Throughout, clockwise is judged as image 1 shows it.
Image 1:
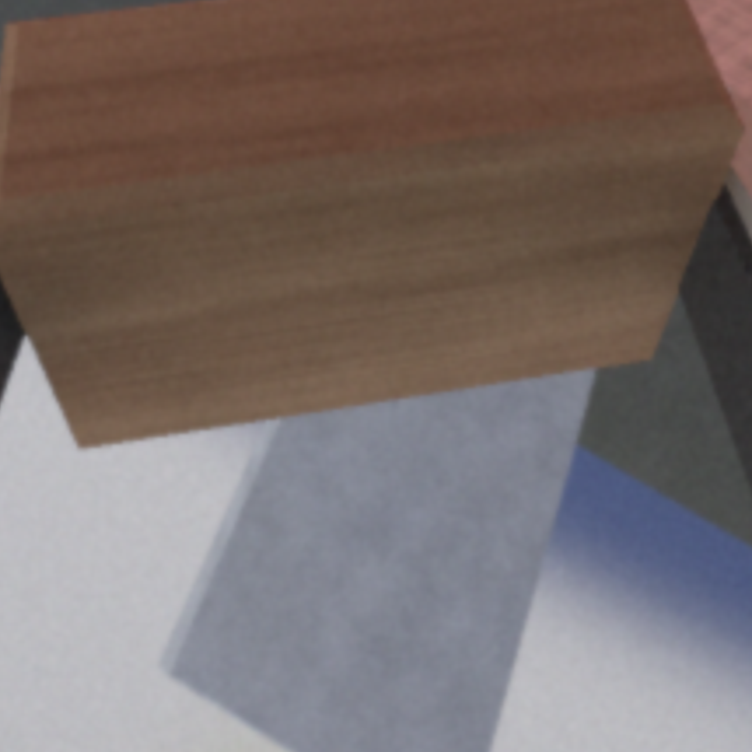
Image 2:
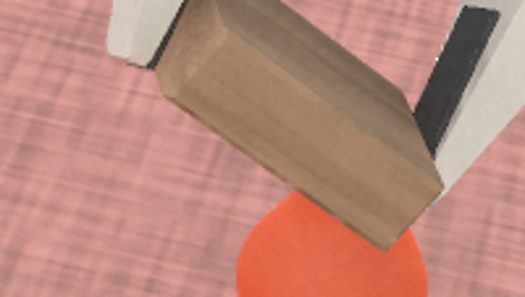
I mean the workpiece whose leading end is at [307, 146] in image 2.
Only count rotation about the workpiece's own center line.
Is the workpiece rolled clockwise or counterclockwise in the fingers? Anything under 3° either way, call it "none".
Counterclockwise
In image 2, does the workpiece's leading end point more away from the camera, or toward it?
Toward
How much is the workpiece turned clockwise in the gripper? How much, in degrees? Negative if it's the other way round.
-8
